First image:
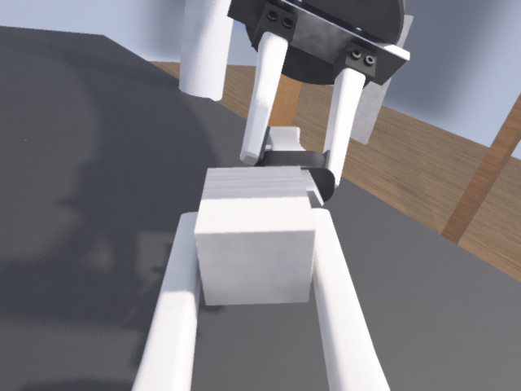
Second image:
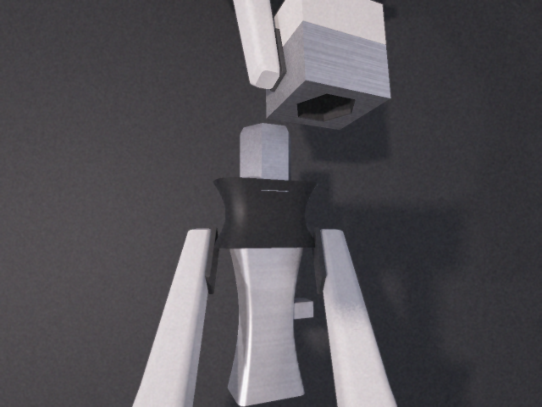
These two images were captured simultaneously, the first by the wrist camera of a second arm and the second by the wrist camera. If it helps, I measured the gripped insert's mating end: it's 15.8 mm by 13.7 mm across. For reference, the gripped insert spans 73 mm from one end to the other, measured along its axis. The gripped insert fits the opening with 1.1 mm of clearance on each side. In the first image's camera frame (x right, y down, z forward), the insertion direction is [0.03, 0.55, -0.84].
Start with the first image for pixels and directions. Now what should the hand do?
Swing the gripped insert's back end 5 deg towards the camera, pivoting on its leading end. Turn it 2 deg clockwise, as seen from its back end. Shift the gripped insert 15 mm left and 9 mm towards the camera. Then guide it straight in.
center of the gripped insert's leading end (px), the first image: [302, 206]
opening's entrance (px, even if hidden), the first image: [254, 201]
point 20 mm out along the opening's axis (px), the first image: [254, 170]
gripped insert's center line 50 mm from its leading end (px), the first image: [286, 154]
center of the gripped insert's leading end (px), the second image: [266, 130]
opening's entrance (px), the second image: [325, 108]
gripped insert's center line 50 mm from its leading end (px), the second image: [265, 304]
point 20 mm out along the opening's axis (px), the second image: [328, 174]
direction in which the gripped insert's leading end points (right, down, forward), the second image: [0.00, -1.00, 0.08]
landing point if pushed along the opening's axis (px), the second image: [265, 109]
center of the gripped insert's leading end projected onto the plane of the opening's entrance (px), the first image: [304, 217]
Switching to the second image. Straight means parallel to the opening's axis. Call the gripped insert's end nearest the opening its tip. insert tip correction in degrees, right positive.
-2
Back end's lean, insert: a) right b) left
b
